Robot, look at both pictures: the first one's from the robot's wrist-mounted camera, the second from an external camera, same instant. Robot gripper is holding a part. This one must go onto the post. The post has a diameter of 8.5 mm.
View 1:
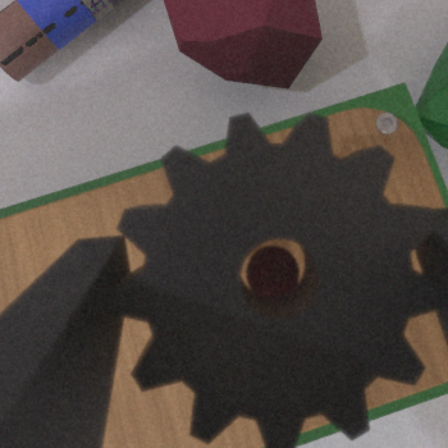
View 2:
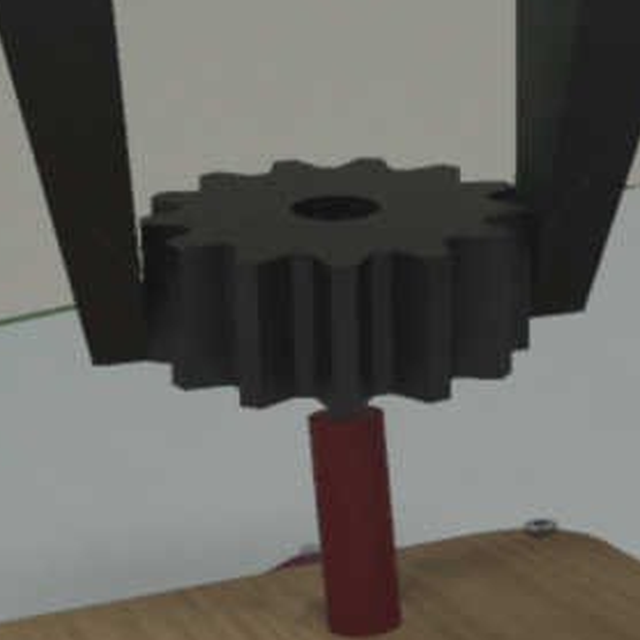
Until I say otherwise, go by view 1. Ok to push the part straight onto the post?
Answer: Not yet. Swing the part's tail end 4° left and 8° up in the image, pivoting on its lower end. Shift the part 0.0013 m down in the image. Then guide it straight on.
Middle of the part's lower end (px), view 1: x=271, y=263
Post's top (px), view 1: x=272, y=272
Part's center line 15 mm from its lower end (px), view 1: x=279, y=278
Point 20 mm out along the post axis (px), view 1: x=272, y=271
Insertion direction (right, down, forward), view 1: [0.01, 0.26, 0.97]
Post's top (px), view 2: x=345, y=414
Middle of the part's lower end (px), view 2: x=337, y=344
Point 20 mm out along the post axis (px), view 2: x=329, y=235
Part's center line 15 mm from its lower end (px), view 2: x=335, y=213
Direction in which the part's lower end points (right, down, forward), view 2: [0.03, 0.92, 0.40]
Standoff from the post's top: 0.0076 m
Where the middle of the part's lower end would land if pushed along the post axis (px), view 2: x=344, y=411
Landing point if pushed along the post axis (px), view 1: x=272, y=264
